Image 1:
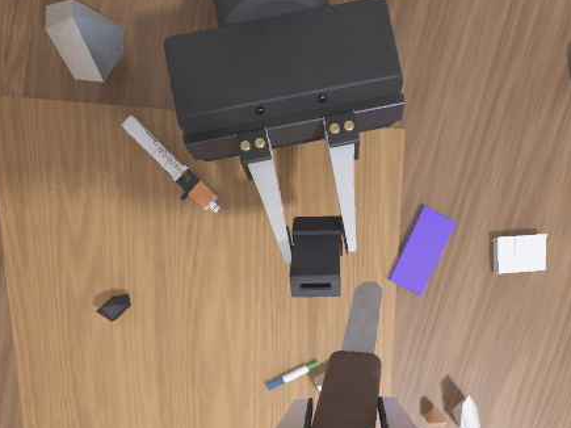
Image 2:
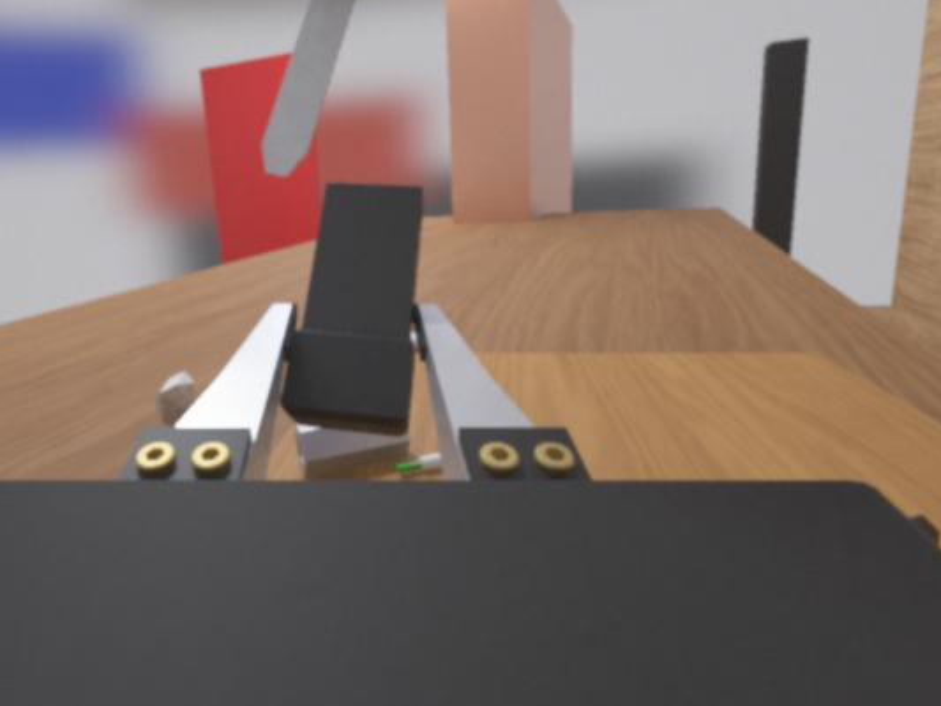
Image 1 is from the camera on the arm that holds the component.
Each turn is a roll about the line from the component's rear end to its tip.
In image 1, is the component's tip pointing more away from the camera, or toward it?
Away
